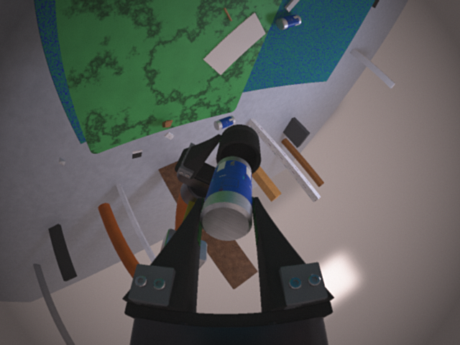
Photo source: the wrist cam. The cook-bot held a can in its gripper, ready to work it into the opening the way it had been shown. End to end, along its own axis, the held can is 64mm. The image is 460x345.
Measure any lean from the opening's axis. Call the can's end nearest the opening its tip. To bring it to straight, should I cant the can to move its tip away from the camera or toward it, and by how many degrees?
Tip toward the camera, 11°

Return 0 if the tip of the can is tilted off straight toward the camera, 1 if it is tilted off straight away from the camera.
1

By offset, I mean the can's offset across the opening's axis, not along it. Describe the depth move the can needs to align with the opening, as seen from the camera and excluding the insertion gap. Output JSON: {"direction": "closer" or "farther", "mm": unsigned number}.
{"direction": "closer", "mm": 4.8}

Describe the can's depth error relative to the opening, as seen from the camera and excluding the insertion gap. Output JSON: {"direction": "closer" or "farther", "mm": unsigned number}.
{"direction": "farther", "mm": 4.8}

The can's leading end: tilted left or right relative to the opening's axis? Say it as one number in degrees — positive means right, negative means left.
1

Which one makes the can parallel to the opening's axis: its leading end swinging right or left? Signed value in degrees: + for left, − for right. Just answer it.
1

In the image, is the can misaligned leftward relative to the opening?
Yes

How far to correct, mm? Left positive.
-3.7 mm
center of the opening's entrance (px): (238,160)
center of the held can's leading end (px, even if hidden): (233,172)
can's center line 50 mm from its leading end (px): (227,210)
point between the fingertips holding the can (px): (227,201)
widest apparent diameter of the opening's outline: 38 px
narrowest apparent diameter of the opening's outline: 30 px
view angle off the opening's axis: 36 deg
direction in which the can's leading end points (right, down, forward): [0.08, -0.48, 0.88]
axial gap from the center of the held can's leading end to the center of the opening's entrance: 10.6 mm
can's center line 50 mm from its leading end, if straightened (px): (228,220)
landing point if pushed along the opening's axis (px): (234,164)
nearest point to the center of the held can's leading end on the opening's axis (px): (238,167)
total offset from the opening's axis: 6.1 mm
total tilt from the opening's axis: 11 deg
